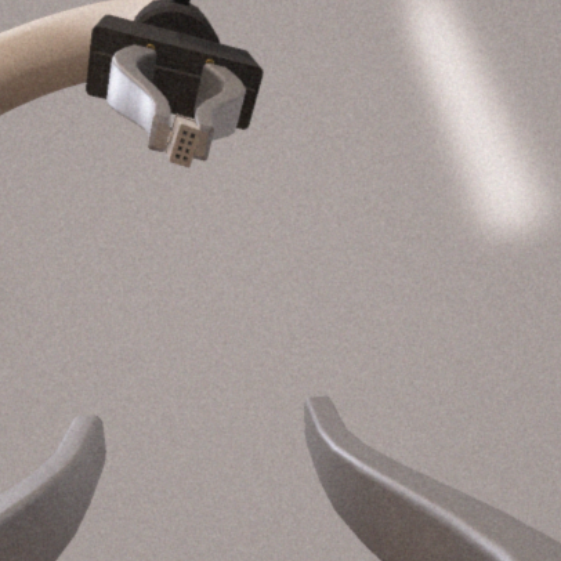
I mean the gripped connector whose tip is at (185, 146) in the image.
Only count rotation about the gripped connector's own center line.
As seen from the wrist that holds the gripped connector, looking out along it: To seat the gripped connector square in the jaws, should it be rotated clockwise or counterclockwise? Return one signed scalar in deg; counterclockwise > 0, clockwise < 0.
-6.5

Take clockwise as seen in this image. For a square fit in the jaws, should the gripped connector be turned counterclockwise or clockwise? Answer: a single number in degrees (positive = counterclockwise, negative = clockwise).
6.5

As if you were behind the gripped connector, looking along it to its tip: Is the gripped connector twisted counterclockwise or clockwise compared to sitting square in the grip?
counterclockwise

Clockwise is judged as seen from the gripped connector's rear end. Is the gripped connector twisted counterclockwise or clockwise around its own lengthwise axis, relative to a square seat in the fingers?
counterclockwise
